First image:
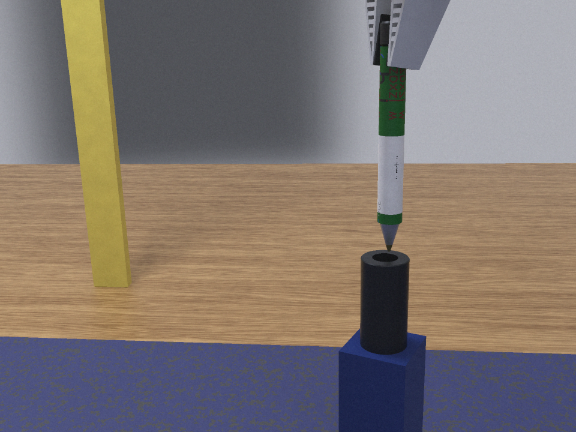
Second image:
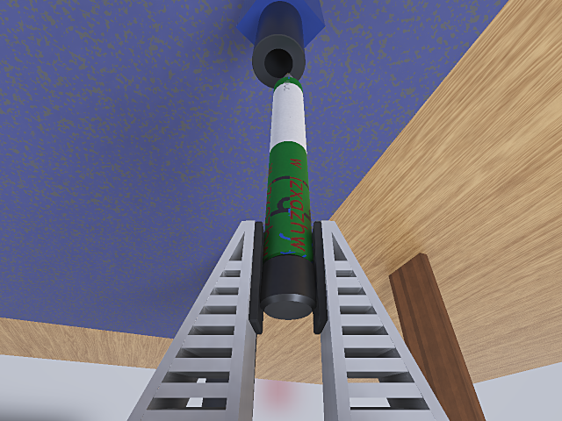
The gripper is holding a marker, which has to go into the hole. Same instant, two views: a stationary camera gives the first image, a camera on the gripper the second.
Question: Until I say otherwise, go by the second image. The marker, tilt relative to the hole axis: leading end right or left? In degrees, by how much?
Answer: 0 degrees
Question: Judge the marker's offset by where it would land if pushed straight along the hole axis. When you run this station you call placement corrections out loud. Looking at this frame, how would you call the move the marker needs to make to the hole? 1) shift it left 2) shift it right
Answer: 1
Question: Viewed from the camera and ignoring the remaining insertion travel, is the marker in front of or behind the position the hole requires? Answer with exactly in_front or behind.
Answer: behind
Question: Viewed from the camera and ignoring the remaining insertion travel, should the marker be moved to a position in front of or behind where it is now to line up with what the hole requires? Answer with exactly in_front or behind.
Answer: in_front
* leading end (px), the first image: [388, 251]
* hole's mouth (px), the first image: [385, 257]
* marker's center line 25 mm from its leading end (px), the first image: [390, 201]
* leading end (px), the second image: [288, 74]
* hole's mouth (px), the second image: [278, 63]
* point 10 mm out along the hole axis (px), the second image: [278, 74]
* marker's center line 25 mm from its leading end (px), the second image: [288, 103]
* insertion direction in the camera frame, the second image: [0.00, -0.76, 0.65]
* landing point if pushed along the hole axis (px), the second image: [288, 72]
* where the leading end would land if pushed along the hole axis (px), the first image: [388, 253]
